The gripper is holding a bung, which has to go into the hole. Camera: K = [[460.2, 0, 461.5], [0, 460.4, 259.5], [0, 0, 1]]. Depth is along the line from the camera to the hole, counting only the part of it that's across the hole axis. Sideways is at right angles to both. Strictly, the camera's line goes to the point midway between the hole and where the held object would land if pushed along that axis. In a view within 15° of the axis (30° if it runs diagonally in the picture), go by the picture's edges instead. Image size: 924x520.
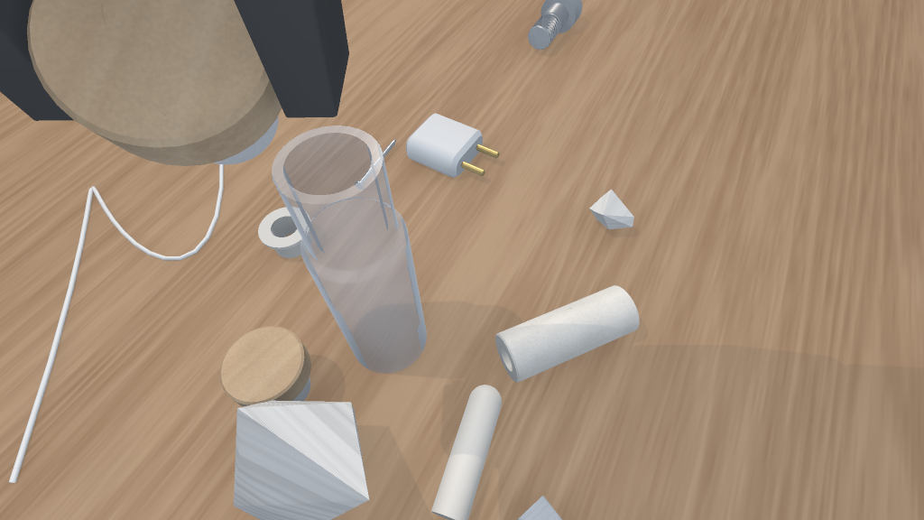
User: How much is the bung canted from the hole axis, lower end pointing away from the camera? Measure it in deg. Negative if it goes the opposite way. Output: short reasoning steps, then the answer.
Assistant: If it were straight, the bung would be seen about 56° from end-on
It's seen about 26° from end-on
Its back end leans 56 - 26 = 30° towards the camera, so its lower end points away from the camera
=> 30

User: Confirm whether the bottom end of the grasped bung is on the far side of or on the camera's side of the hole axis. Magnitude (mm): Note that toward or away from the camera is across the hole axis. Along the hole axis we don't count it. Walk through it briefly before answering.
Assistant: Lower end at (225, 115), hole at (327, 162)
Gap along the axis ≈ 29.9 mm
Pushed straight in, it lands at (272, 201)
Its miss has a component of 18.5 px towards the camera
Scale that way ≈ 2.41 px/mm
Offset = 18.5 / 2.41 = 7.7 mm
=> Camera's side, 7.7 mm
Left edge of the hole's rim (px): (284, 177)
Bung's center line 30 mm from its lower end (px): (165, 46)
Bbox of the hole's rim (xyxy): [283, 132, 371, 194]
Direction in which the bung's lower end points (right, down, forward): [-0.17, 0.08, 0.98]
